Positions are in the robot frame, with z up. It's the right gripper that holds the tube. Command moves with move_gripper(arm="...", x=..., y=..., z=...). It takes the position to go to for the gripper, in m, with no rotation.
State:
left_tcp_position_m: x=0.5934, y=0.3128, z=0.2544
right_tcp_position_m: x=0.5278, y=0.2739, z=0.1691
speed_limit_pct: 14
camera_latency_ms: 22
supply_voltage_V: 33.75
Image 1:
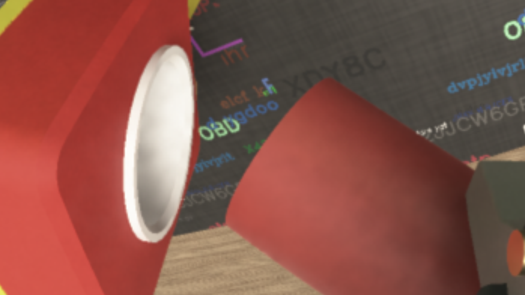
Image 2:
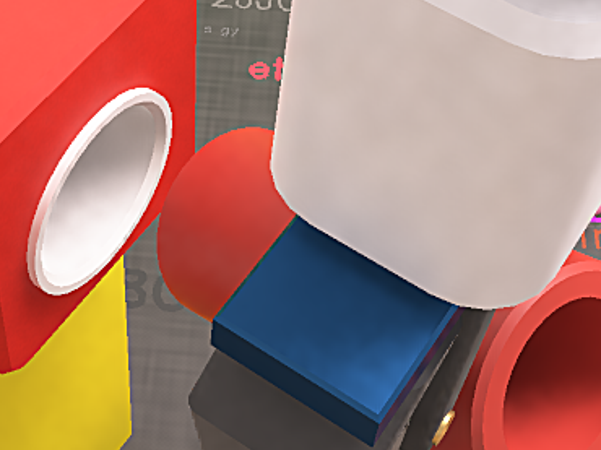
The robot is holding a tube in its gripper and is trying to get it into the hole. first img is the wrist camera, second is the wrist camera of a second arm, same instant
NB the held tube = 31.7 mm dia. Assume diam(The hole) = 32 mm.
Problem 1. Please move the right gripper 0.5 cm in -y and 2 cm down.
move_gripper(arm="right", x=0.5278, y=0.2689, z=0.1491)
